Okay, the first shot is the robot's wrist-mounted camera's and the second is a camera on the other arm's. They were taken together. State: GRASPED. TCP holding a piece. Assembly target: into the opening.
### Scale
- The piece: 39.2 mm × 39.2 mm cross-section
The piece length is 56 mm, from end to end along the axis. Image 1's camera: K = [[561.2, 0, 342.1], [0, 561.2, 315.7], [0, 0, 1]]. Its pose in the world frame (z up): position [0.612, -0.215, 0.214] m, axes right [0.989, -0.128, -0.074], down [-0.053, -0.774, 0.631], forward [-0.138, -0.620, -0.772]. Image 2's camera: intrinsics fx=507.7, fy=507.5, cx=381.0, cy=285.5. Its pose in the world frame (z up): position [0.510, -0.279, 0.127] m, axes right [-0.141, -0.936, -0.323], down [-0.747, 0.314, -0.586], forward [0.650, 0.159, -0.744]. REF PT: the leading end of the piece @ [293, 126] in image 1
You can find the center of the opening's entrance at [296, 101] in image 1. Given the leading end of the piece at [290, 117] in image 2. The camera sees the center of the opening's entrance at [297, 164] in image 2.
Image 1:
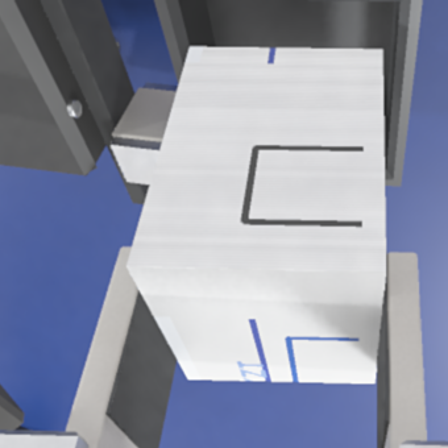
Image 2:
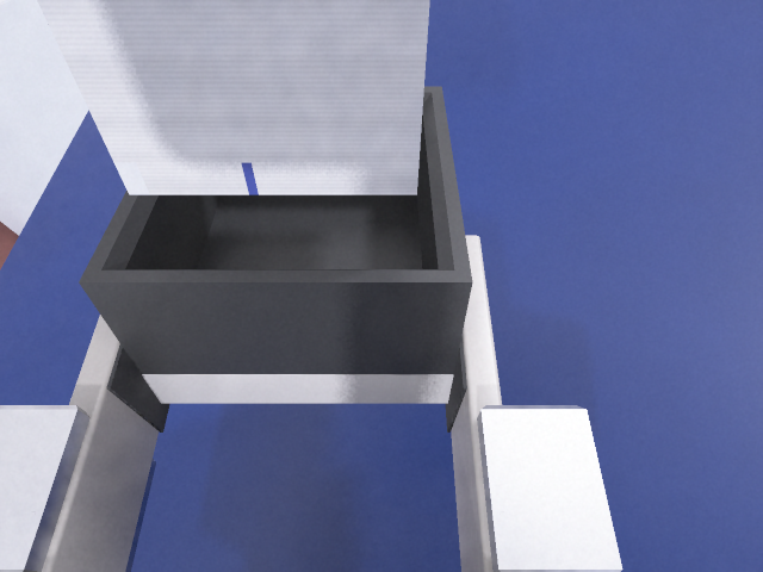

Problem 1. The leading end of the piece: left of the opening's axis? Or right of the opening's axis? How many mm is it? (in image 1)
0.0 mm

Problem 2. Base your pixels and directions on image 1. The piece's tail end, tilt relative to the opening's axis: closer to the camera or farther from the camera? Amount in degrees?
0°

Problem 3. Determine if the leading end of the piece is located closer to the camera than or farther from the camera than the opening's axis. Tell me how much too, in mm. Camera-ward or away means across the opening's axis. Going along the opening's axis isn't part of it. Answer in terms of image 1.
0.0 mm

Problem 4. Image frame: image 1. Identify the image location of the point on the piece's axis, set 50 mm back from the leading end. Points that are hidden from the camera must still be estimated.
[273, 307]

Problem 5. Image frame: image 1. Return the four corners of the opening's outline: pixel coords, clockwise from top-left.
[175, 4], [400, 6], [386, 174], [218, 171]

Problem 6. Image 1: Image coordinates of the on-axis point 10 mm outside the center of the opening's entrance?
[293, 129]

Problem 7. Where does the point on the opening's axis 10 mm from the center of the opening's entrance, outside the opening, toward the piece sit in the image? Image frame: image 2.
[289, 112]

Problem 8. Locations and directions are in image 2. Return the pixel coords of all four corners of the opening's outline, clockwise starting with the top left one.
[196, 97], [422, 97], [439, 260], [119, 260]

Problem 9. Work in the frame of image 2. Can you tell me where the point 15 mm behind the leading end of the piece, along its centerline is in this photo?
[275, 20]

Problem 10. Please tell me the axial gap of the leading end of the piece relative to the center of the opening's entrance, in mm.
9.0 mm

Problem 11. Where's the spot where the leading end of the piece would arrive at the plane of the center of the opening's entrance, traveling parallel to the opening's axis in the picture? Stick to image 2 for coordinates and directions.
[297, 164]

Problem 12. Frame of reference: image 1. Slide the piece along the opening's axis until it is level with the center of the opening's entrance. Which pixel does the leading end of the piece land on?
[296, 101]
